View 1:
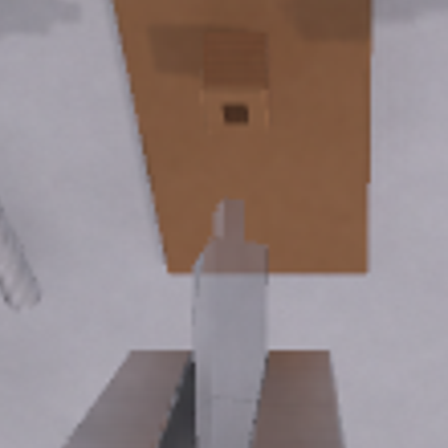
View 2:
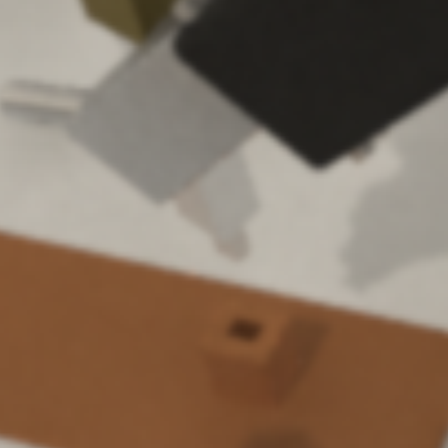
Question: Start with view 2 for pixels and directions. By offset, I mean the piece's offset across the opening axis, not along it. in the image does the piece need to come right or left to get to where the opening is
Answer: left

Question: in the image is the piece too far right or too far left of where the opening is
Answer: too far right

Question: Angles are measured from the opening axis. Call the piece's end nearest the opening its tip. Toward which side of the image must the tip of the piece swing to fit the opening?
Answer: Left

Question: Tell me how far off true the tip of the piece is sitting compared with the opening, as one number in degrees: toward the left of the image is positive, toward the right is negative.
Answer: -5°
